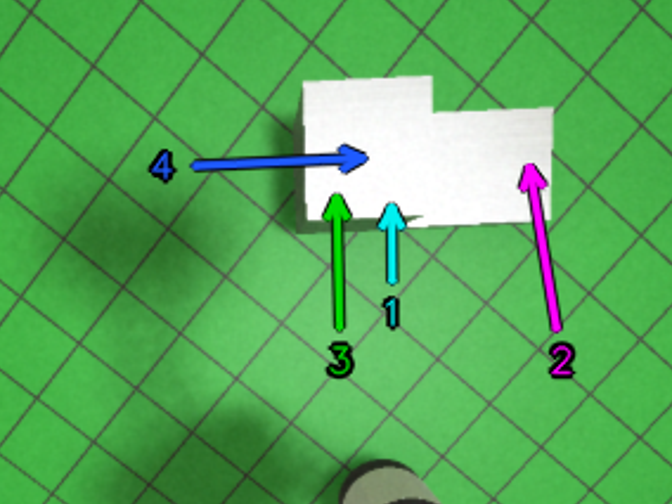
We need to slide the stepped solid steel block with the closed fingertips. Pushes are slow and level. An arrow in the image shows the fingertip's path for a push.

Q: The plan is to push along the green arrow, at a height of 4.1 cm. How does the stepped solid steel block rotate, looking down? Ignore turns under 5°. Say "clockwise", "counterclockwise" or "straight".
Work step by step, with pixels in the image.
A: The push goes from (339, 327) to (336, 198).
In the image, it goes mostly up.
The center of mass is at (388, 168). Projected to the push's height, it's at (396, 161).
The push's line passes left of the center of mass.
Pushing up, left of the center of mass, turns it clockwise.
Answer: clockwise
